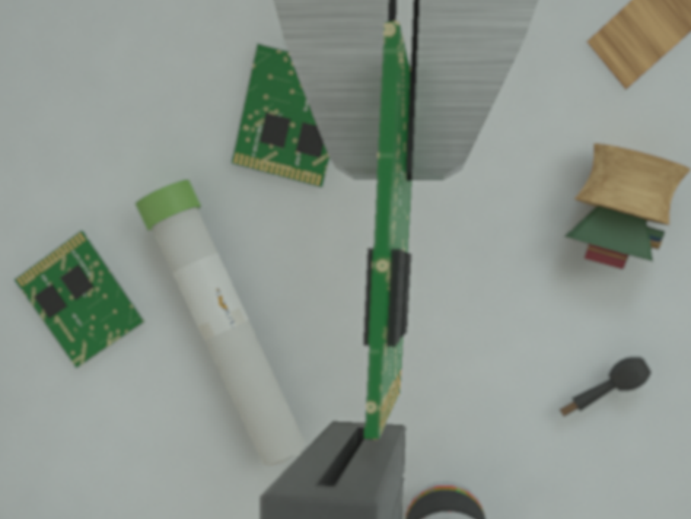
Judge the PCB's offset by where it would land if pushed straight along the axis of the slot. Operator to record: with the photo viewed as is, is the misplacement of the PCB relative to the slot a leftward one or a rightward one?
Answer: Rightward
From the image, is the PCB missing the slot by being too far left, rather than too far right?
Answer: No
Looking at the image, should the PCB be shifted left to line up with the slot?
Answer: Yes
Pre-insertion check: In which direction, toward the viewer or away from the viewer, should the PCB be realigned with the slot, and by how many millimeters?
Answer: Toward the viewer, 8 mm
